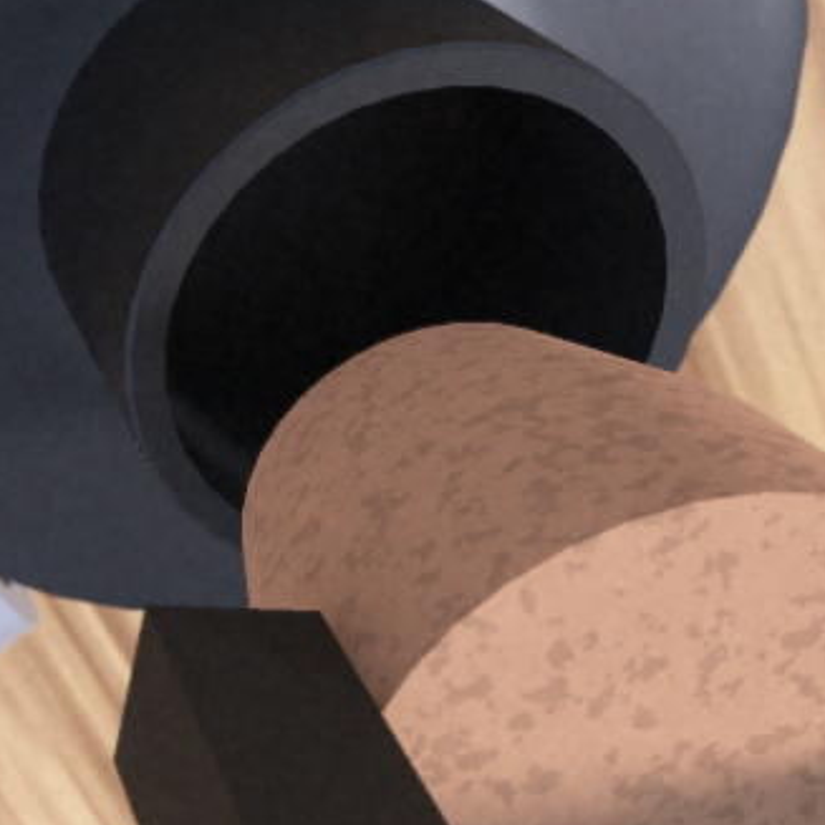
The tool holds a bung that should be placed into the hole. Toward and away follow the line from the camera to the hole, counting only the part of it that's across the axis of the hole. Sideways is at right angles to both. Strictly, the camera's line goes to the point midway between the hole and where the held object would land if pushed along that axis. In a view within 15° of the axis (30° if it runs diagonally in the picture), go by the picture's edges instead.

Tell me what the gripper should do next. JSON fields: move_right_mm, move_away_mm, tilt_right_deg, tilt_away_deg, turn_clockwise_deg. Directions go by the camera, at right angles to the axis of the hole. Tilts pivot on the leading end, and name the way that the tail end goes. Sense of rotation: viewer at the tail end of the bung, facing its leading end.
{"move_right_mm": 5.7, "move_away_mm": -5.4, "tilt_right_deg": -1, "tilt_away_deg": -1, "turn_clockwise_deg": 0}
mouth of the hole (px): [411, 332]
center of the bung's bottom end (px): [429, 498]
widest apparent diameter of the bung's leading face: 400 px
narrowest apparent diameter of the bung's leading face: 307 px
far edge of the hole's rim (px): [540, 488]
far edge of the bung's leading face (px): [526, 611]
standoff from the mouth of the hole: 10 mm
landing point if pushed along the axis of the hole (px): [382, 438]
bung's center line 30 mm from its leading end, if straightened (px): [624, 749]
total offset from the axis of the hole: 8 mm
